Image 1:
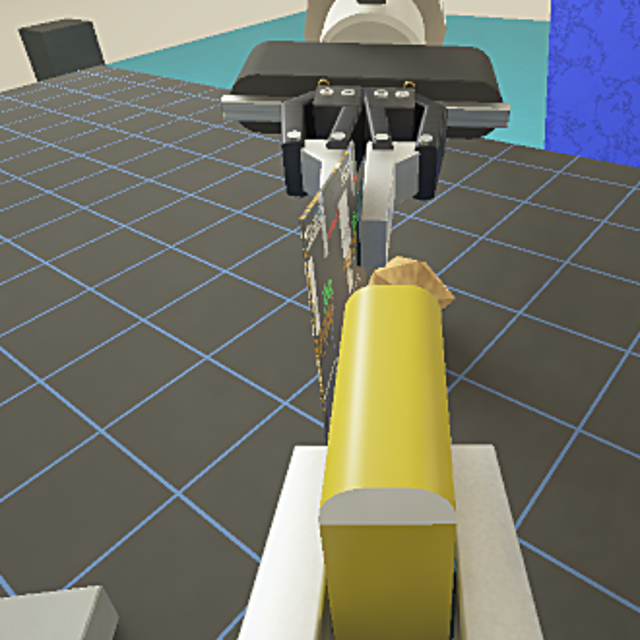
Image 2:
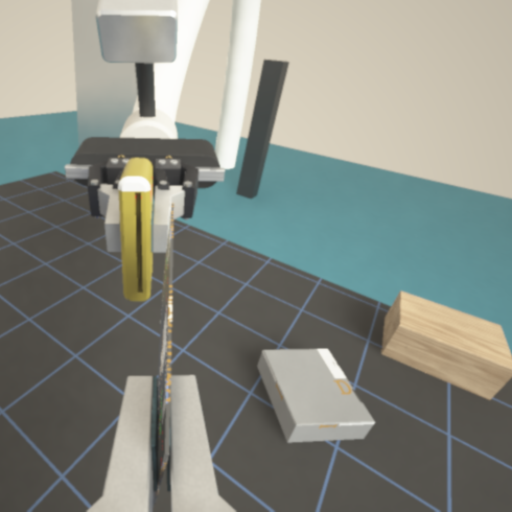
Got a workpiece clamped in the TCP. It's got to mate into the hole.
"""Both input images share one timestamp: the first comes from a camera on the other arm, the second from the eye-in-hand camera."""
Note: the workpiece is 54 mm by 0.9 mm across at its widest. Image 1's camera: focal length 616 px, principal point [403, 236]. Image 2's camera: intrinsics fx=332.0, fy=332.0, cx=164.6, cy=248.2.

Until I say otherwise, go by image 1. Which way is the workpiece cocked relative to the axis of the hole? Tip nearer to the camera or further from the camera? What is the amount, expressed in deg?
Nearer, 14.4 degrees
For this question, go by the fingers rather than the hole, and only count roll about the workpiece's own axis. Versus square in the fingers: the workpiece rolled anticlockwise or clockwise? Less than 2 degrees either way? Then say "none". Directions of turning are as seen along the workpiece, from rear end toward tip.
Clockwise
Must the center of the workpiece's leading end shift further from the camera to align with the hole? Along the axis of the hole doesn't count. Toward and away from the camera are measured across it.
Yes
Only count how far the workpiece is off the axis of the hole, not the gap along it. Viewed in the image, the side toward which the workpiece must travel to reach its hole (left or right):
Right
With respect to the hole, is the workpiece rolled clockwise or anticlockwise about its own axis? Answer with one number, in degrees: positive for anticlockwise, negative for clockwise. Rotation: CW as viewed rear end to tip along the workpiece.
-3.4
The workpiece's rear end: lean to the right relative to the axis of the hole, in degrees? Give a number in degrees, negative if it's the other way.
3.3
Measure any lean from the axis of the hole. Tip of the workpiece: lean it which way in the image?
Right
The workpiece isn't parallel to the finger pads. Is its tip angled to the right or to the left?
Left
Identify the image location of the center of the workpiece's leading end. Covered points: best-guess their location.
[317, 352]
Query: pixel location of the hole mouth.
[385, 433]
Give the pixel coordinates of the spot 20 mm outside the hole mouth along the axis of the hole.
[388, 355]
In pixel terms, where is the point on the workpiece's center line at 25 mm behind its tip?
[334, 300]
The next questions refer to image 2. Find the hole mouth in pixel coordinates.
[139, 247]
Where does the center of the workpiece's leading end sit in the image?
[167, 252]
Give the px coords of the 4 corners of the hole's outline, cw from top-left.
[134, 192], [140, 192], [142, 292], [137, 292]
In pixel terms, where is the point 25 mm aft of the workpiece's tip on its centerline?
[165, 296]
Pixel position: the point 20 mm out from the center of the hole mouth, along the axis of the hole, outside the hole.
[136, 268]
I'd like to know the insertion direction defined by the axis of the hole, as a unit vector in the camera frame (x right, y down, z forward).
[0.00, -0.48, 0.88]
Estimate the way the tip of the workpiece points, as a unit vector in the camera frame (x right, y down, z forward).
[0.03, -0.69, 0.72]
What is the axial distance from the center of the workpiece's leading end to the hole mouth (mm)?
15 mm
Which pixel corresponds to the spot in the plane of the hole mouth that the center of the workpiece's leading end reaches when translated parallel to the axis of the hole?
[166, 237]
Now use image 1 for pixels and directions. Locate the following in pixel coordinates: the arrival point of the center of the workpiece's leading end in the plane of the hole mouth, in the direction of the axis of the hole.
[307, 411]
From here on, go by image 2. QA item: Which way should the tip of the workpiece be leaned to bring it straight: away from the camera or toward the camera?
The tip should be leaned 14.7° away from the camera.
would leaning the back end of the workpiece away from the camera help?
no
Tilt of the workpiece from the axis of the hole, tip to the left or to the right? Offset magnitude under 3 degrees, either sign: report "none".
none
